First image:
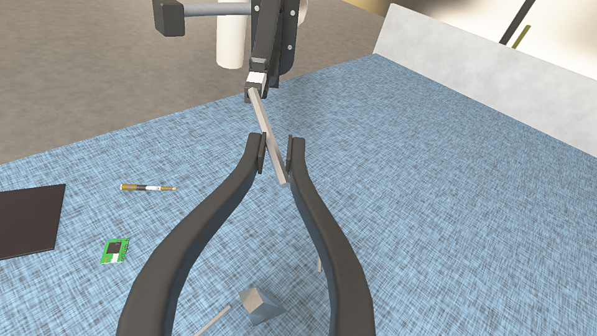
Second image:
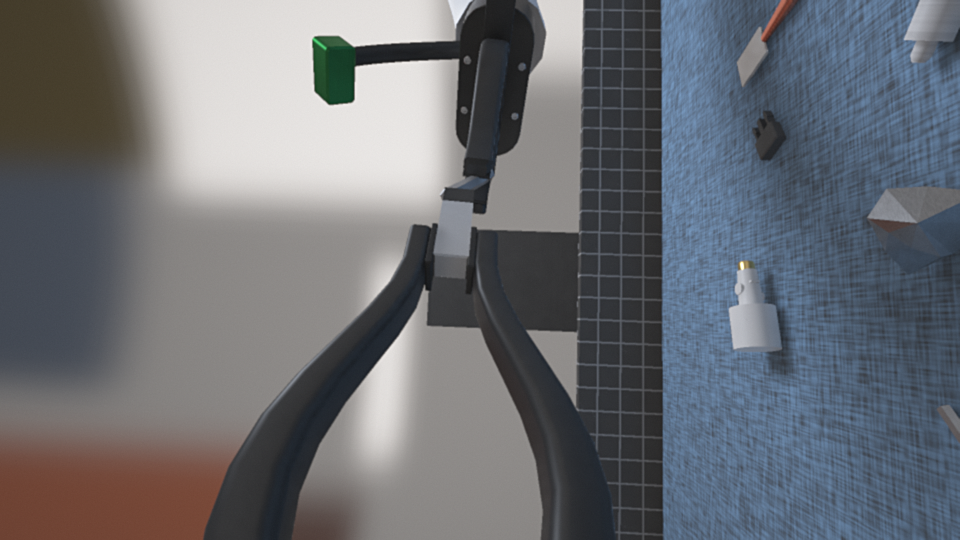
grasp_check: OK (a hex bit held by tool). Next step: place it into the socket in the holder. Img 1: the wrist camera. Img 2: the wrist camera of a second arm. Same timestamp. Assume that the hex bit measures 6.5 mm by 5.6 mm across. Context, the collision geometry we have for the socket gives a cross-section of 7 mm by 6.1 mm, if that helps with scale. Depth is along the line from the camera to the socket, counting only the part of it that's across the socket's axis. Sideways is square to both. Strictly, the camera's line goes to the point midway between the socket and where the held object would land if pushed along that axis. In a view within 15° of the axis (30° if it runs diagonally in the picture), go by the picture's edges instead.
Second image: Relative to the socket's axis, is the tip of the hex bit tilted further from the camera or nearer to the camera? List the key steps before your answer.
Tip at [447, 196]
50 mm back along its center line: [479, 179]
If it were straight, that would be at [456, 137]
The difference has a component of 32.6 px further from the camera
At about 1.86 px/mm, that's 32.6 / 1.86 = 17.5 mm
Its rear end leans asin(17.5 / 50) = 20° that way, so its tip points nearer to the camera
=> nearer
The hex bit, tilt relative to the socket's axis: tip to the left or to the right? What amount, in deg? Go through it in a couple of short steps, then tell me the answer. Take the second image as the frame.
Tip at [447, 196]
50 mm back along its center line: [479, 179]
If it were straight, that would be at [456, 137]
The difference has a component of 28.5 px to the right
At about 2.07 px/mm, that's 28.5 / 2.07 = 13.8 mm
Its rear end leans asin(13.8 / 50) = 16° that way, so its tip points to the left
=> 16° left
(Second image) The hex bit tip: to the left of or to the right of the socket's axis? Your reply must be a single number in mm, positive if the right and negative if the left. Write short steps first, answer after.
Tip at [447, 196], socket at [458, 198]
Gap along the axis ≈ 1.4 mm
Pushed straight in, it lands at [446, 198]
Its miss has a component of 12.0 px to the left
Scale that way ≈ 2.57 px/mm
Offset = 12.0 / 2.57 = 4.7 mm
=> -4.7
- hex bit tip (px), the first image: [252, 90]
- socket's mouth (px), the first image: [252, 96]
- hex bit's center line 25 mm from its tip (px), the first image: [262, 119]
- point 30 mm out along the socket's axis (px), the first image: [244, 120]
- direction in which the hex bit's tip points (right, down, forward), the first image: [-0.32, -0.81, 0.49]
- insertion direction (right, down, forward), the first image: [0.03, -0.66, 0.75]
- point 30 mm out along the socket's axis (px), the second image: [463, 160]
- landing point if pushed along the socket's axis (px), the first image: [252, 89]
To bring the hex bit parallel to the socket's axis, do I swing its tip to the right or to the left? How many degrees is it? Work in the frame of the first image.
25° right
